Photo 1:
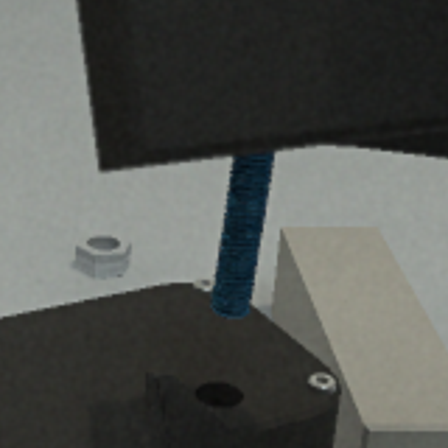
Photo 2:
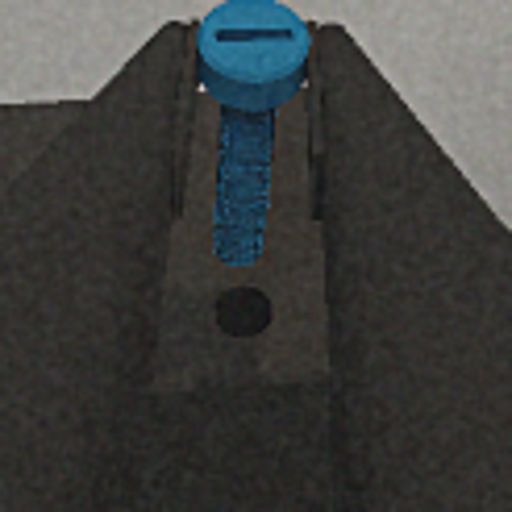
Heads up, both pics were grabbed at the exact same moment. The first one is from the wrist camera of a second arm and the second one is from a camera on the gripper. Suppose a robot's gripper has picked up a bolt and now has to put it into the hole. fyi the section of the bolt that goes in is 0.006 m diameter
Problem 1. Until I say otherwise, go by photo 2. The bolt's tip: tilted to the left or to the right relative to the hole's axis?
Left
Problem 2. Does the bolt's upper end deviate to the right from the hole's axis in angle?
Yes
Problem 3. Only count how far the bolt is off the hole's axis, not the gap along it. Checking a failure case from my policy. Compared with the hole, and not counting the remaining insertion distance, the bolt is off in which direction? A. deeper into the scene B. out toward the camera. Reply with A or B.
B
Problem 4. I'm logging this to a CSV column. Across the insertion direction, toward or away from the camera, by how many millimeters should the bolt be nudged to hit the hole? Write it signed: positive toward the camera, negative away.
-1.5
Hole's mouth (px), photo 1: (219, 394)
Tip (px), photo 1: (229, 309)
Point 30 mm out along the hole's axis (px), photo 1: (236, 217)
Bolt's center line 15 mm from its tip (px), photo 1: (244, 217)
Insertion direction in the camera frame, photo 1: [-0.02, 0.89, 0.46]
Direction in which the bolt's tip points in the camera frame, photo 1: [-0.07, 0.88, 0.46]
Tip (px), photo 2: (238, 246)
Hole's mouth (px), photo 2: (243, 311)
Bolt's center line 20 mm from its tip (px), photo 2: (246, 141)
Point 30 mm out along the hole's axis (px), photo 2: (241, 160)
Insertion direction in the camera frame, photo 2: [0.00, 0.72, 0.69]
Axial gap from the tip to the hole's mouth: 15.8 mm
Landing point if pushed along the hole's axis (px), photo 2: (239, 322)
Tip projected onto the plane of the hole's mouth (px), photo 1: (221, 400)
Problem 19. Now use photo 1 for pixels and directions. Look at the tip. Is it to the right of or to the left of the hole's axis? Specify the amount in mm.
0.3 mm right
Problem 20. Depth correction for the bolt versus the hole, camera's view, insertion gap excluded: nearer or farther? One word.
farther
